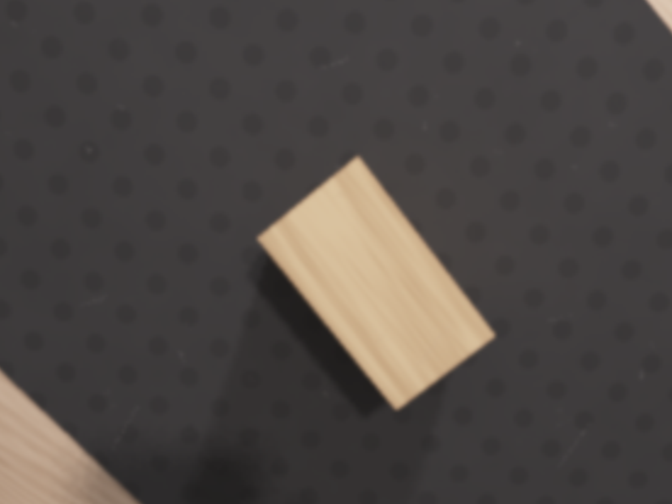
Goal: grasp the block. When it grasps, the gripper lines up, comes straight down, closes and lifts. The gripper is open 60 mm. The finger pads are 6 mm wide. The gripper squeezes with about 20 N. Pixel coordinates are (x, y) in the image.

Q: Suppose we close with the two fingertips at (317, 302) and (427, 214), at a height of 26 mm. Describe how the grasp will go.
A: It's held firmly, and lifts cleanly.
